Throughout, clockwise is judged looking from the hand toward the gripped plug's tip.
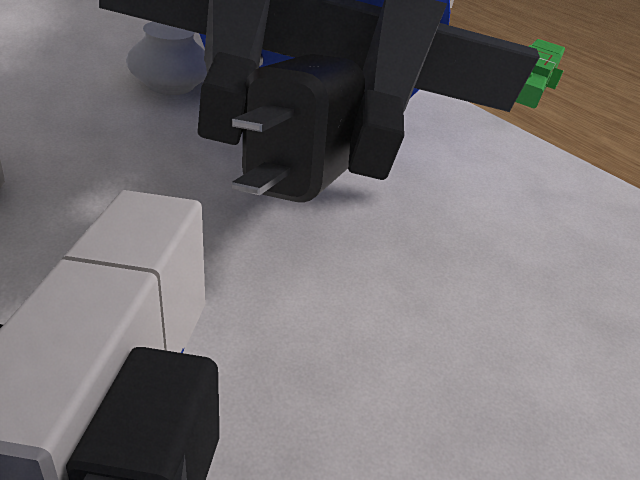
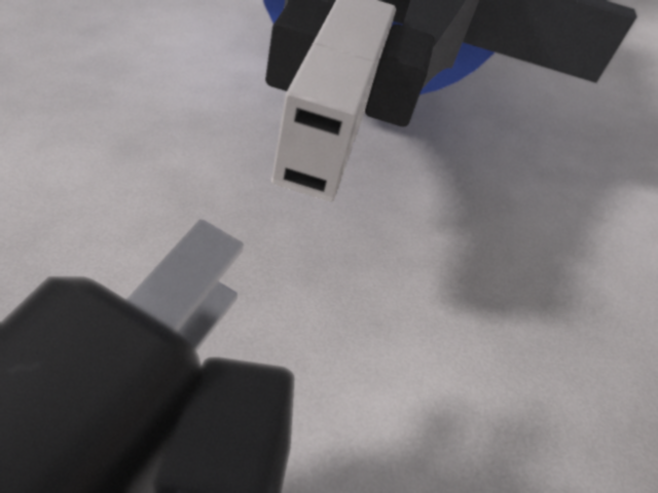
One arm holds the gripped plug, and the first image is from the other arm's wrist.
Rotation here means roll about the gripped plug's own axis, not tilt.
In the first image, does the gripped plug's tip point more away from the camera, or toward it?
toward
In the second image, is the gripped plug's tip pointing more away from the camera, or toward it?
away
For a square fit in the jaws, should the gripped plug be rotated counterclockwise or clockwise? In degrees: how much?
10° counterclockwise
